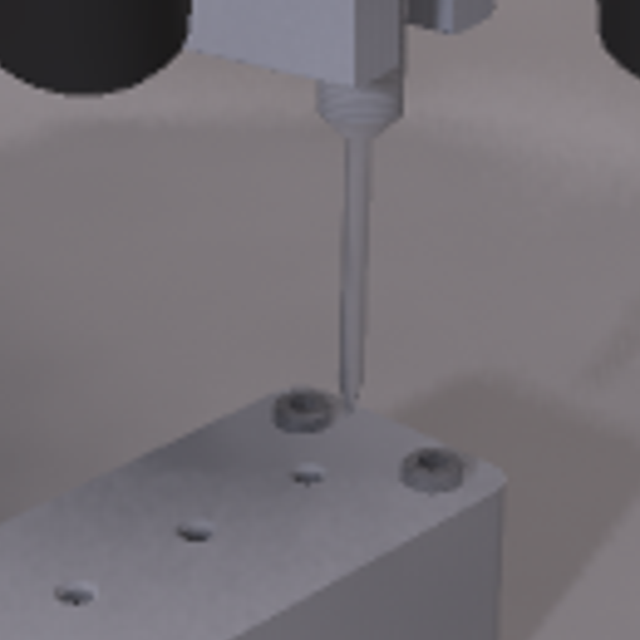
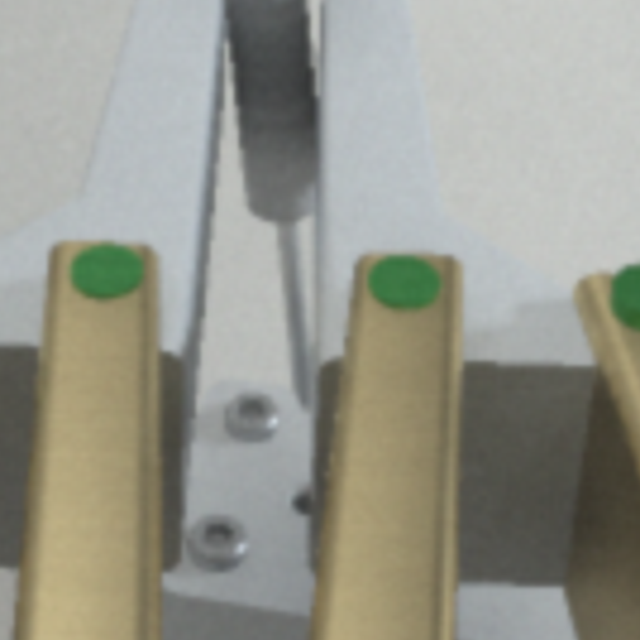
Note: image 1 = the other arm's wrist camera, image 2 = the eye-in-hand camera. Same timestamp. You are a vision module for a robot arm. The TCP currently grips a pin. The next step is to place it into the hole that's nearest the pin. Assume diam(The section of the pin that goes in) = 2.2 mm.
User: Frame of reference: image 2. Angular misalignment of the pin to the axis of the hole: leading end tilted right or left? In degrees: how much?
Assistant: right, 6°

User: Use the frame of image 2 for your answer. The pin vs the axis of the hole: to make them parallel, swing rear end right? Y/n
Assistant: yes

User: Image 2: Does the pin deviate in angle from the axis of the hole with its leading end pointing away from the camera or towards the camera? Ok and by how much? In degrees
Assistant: away, 3°

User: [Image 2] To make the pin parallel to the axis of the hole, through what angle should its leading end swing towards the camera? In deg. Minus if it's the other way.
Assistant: 3

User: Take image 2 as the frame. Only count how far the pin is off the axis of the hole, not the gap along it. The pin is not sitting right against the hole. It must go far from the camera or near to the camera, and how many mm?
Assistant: Near to the camera, by 4.1 mm.

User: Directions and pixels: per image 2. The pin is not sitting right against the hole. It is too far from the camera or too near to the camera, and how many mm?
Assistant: Too far from the camera, by 4.1 mm.

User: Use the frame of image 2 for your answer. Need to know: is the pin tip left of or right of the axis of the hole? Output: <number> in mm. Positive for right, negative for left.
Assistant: -0.3

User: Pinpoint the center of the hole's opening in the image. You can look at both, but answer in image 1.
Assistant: [308, 473]

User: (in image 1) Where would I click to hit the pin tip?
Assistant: [349, 416]

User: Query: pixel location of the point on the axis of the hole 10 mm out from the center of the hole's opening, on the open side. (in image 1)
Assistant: [307, 370]

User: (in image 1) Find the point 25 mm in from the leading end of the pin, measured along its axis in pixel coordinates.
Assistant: [359, 127]

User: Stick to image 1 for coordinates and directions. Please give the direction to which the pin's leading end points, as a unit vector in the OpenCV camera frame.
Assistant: [-0.05, 0.90, 0.44]

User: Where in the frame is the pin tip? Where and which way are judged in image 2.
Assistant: [306, 411]

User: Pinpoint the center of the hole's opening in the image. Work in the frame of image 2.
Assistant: [305, 499]

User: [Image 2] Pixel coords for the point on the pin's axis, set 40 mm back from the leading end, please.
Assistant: [272, 71]

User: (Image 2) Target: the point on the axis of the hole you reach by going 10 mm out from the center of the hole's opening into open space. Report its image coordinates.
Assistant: [309, 419]

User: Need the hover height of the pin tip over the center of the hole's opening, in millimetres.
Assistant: 6.8 mm

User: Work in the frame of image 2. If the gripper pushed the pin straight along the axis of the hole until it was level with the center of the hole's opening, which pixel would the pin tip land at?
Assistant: [303, 465]

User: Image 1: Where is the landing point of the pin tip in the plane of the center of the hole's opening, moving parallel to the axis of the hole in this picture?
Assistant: [349, 485]
